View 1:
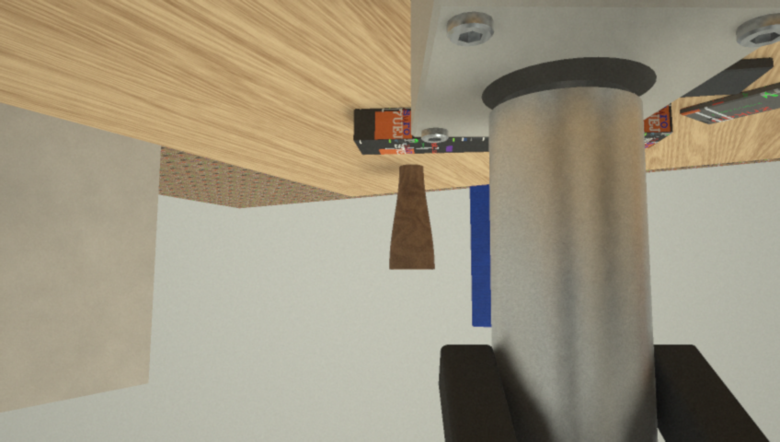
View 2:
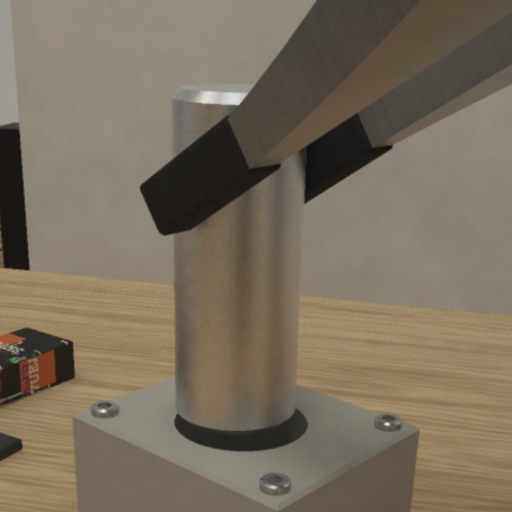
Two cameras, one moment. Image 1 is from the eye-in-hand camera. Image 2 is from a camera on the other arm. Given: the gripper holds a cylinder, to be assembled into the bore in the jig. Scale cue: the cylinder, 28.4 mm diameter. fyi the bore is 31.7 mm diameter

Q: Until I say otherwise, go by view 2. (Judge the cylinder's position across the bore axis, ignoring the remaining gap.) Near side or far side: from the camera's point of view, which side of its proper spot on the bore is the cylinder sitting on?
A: Far side

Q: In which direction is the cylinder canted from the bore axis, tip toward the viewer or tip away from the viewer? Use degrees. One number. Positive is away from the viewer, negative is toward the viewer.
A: -1
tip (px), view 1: (562, 103)
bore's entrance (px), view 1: (564, 92)
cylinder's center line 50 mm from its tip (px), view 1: (569, 363)
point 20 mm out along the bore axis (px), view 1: (568, 194)
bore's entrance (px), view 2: (241, 421)
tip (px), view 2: (235, 413)
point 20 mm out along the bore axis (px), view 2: (243, 342)
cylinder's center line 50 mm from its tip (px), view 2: (238, 201)
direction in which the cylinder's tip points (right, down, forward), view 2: [-0.02, 0.92, 0.39]
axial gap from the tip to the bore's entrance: 1.5 mm
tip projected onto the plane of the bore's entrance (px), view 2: (235, 419)
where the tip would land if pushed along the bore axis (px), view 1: (561, 95)
